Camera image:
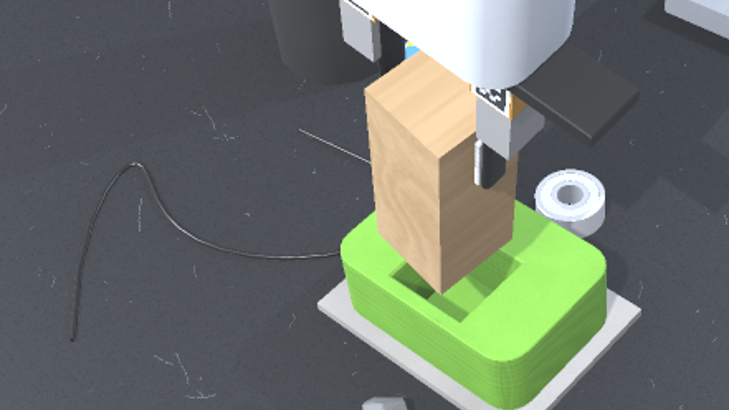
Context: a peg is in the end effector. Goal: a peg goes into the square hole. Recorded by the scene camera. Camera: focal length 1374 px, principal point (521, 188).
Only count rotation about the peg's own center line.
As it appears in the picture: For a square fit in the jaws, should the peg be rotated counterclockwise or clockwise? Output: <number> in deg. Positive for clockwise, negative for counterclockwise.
-7
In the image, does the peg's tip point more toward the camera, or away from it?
Away
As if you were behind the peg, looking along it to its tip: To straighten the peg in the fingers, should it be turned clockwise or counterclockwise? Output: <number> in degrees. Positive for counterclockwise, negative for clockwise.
7
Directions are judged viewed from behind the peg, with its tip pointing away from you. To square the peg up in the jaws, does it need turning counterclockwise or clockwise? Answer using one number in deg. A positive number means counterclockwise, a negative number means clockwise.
7
